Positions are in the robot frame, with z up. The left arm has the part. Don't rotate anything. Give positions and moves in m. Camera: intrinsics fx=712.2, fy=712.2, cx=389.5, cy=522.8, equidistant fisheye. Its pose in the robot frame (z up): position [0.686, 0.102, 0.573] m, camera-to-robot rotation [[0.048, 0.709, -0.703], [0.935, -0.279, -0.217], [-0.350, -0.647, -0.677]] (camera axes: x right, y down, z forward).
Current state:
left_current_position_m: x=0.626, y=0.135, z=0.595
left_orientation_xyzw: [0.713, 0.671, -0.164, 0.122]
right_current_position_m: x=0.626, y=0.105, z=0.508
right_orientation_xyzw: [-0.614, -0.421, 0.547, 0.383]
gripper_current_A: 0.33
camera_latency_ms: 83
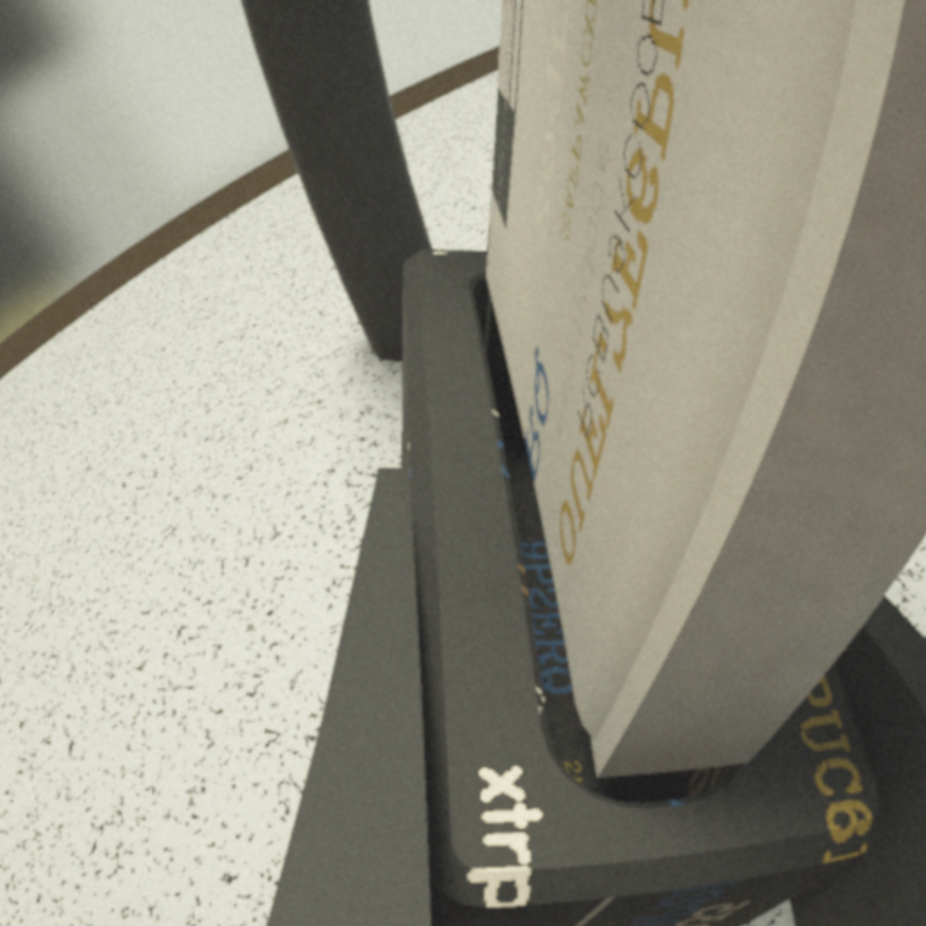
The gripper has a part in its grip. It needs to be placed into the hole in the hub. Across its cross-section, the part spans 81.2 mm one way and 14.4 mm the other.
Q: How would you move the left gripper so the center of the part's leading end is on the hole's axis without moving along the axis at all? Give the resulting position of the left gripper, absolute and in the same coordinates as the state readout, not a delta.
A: x=0.626, y=0.134, z=0.595
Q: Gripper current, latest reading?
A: 0.33 A
